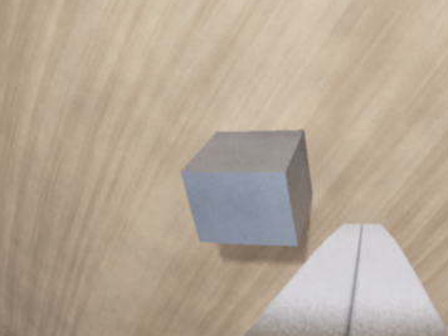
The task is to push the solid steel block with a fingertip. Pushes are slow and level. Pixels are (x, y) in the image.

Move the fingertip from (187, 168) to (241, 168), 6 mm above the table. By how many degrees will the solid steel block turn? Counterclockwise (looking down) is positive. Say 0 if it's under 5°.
0
